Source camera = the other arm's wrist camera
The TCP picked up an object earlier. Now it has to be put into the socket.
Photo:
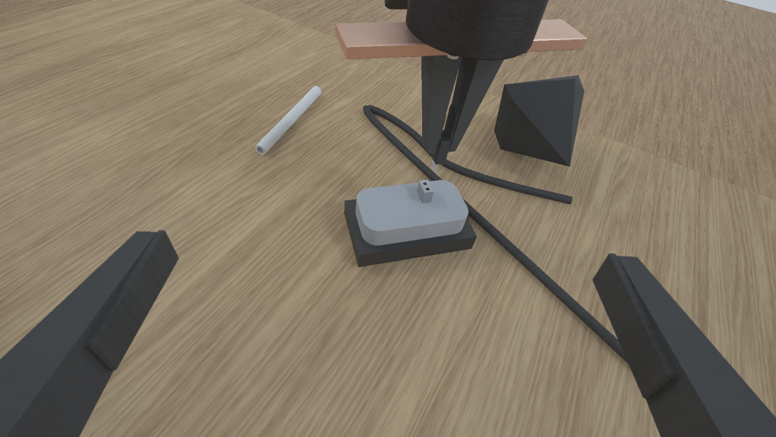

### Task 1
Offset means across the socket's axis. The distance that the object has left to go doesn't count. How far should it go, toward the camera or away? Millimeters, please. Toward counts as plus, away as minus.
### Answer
+5 mm
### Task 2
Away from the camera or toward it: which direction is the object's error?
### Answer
Away from the camera.
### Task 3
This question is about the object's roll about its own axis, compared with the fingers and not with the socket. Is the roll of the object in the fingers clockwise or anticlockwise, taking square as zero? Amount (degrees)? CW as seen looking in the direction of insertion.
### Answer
Hard to tell from this view: probably between 9° clockwise and 23° anticlockwise. I'd look again from closer, or from another side.
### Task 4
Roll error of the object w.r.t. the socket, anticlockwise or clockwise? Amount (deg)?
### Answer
Unclear from this view: somewhere between 5° clockwise and 27° anticlockwise. I'd look again from closer, or from another side.
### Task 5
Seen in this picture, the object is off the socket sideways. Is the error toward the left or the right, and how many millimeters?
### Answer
Toward the right, 2 mm
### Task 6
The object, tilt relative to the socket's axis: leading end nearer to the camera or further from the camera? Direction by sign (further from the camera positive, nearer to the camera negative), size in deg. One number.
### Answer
0
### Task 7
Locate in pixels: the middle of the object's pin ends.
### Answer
x=434, y=169
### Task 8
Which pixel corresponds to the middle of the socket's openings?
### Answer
x=426, y=185
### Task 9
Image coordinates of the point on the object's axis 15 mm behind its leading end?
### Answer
x=438, y=150
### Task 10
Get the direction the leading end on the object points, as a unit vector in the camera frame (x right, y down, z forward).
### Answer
[-0.10, 0.66, 0.74]
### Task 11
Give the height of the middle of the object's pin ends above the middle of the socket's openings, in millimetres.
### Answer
11
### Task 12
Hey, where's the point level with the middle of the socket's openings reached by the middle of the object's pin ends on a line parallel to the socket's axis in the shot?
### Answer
x=430, y=182
